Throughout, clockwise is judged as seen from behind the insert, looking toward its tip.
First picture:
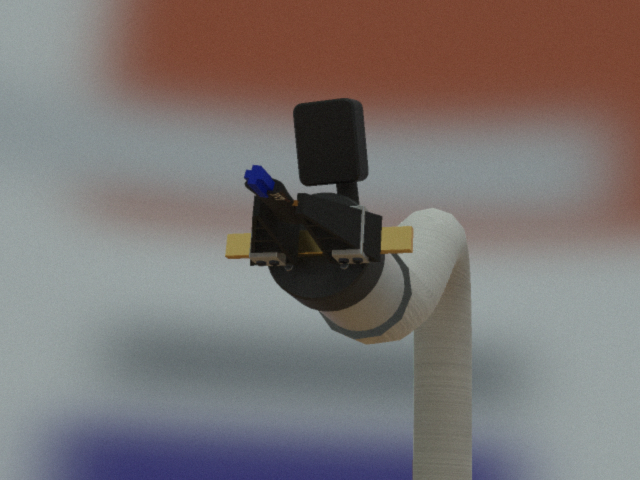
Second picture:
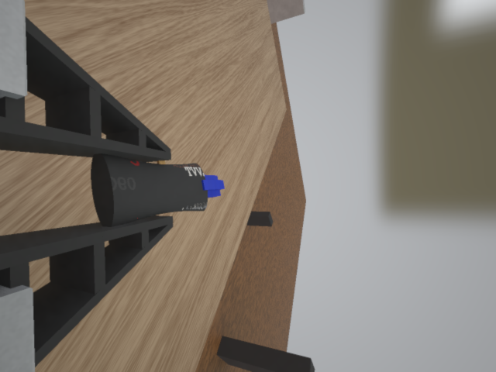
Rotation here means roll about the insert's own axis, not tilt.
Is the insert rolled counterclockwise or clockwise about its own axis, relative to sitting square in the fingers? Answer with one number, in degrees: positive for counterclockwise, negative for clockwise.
10
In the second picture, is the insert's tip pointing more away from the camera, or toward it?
Away
